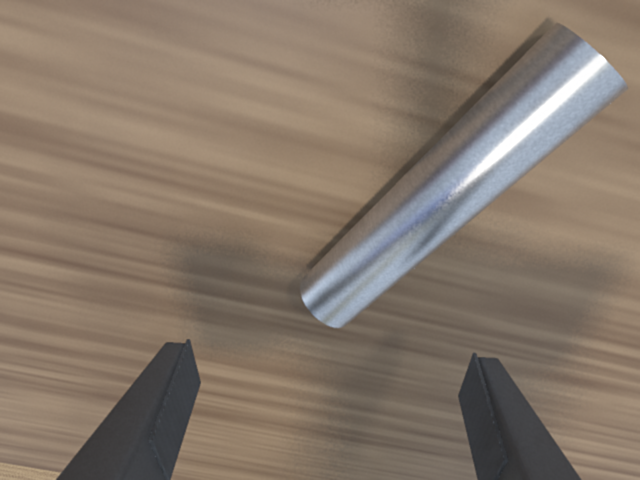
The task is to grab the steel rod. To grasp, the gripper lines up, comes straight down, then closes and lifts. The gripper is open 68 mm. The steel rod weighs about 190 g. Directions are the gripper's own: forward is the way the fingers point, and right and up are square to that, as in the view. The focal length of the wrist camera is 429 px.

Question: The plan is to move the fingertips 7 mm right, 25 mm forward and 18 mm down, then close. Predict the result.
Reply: The fingers miss it, and close on air.

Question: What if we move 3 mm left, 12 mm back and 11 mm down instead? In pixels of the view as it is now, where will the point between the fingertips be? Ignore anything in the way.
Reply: (312, 436)

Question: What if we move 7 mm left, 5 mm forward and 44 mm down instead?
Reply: (305, 437)

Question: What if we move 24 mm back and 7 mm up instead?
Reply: (325, 447)

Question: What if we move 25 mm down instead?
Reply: (326, 422)

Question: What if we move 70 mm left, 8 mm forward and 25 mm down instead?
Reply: (101, 386)
